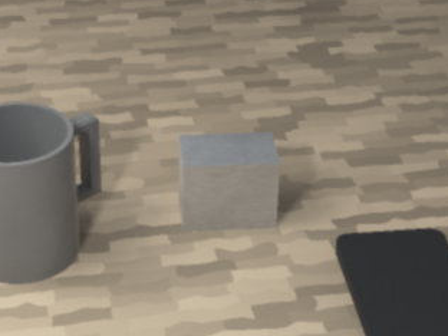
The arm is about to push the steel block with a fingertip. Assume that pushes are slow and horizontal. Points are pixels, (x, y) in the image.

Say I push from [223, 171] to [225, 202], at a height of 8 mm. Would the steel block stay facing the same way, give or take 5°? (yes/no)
yes
